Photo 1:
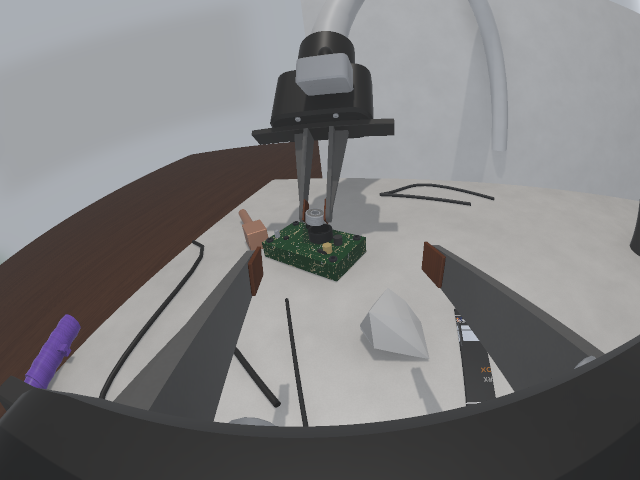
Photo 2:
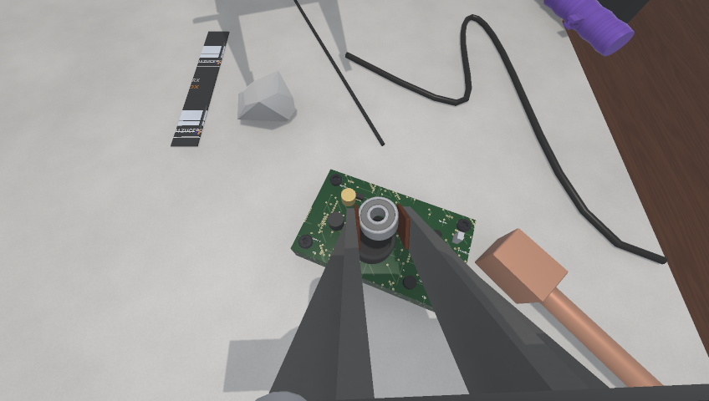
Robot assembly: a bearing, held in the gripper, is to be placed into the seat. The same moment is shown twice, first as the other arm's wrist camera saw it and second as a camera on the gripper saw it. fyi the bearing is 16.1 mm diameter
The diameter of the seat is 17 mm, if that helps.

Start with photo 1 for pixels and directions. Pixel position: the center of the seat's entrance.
(319, 228)

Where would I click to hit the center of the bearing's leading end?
(315, 221)

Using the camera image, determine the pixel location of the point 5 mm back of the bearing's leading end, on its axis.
(315, 215)

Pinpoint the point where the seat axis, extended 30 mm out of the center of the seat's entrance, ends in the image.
(315, 195)

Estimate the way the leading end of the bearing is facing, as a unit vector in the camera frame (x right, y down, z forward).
[-0.03, 0.83, 0.56]

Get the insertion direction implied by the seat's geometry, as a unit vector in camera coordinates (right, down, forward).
[0.11, 0.87, 0.48]

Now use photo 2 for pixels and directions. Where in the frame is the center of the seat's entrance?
(372, 236)

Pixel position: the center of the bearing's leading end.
(379, 222)

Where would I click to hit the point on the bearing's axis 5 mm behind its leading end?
(378, 217)

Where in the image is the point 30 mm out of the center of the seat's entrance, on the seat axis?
(379, 211)

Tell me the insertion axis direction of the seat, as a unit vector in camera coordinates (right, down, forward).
[-0.01, 0.41, 0.91]

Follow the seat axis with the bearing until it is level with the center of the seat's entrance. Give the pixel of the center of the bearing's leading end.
(377, 228)

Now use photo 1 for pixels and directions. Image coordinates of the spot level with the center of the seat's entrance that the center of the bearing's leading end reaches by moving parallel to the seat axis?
(316, 230)

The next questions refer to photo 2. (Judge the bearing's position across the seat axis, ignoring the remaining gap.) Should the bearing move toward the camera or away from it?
toward

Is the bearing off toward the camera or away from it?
away

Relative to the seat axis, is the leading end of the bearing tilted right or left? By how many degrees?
9° right

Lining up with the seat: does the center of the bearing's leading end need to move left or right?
Left

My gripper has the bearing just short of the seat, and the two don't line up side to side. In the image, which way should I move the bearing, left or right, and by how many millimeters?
Left, 1 mm

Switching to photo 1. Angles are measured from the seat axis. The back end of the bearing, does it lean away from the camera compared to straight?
No
